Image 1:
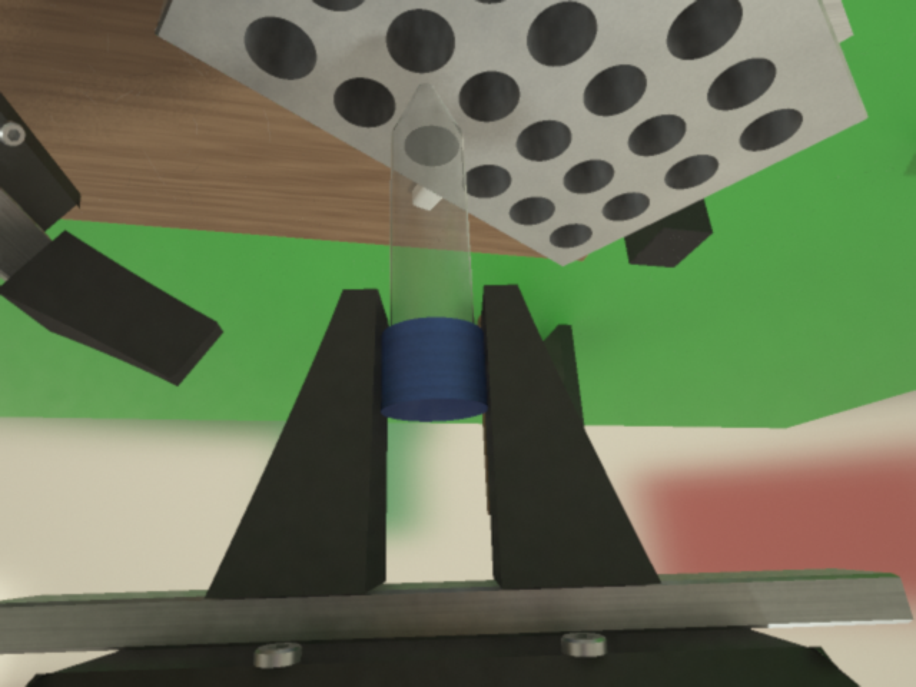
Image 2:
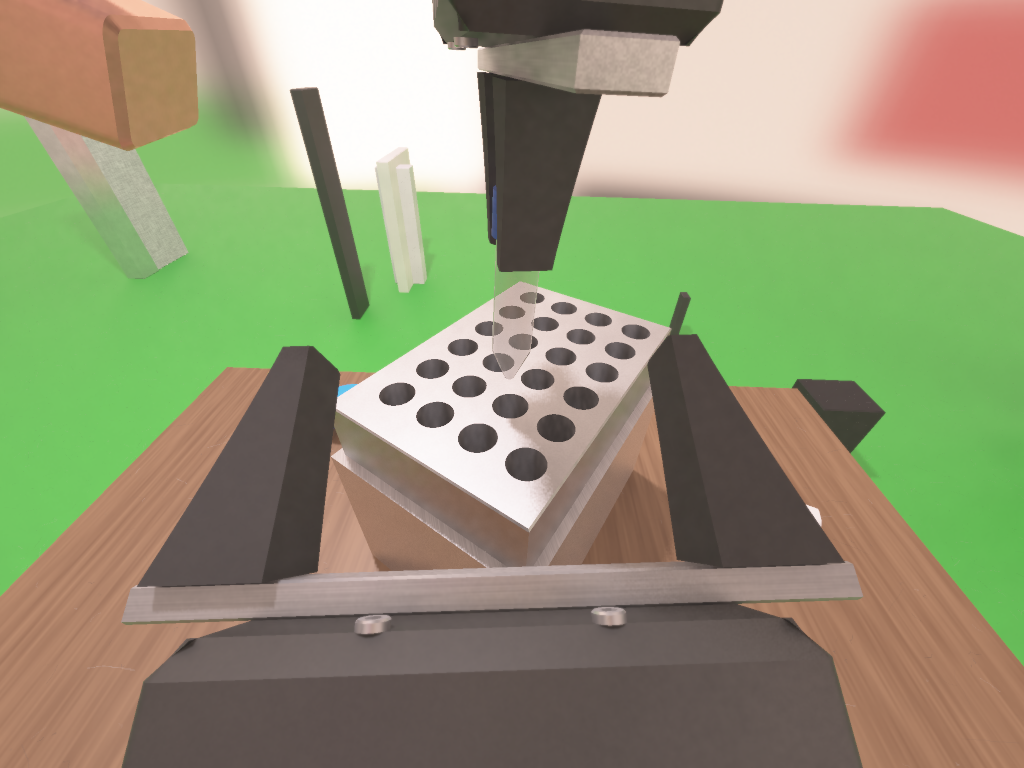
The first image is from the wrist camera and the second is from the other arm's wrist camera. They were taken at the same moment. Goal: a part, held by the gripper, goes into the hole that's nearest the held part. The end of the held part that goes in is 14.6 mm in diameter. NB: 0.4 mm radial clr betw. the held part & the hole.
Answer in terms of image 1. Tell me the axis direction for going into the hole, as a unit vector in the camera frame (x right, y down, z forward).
[-0.03, -0.92, 0.38]
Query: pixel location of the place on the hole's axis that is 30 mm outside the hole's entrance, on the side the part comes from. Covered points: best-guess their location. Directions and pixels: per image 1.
(421, 148)
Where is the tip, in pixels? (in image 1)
(425, 90)
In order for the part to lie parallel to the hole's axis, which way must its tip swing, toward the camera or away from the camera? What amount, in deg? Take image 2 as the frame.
away, 1°
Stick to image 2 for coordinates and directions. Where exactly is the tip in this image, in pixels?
(509, 376)
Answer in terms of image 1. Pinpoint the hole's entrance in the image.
(420, 43)
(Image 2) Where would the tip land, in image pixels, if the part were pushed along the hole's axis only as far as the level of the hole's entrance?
(508, 404)
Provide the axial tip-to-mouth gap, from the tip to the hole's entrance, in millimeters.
15.0 mm
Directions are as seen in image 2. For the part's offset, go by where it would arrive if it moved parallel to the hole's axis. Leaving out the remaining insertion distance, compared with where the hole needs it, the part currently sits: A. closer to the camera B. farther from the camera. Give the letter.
B
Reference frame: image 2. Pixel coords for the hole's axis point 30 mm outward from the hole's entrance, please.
(511, 346)
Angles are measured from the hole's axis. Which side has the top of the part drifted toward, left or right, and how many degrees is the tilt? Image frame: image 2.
Right, 3°
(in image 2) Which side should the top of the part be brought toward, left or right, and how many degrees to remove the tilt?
Left, 3°
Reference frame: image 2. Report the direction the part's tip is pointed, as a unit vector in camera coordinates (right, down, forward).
[-0.06, 0.78, 0.62]
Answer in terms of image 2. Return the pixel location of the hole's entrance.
(510, 405)
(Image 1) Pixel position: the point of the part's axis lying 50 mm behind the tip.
(432, 308)
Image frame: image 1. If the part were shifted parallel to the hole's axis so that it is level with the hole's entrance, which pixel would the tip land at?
(425, 40)
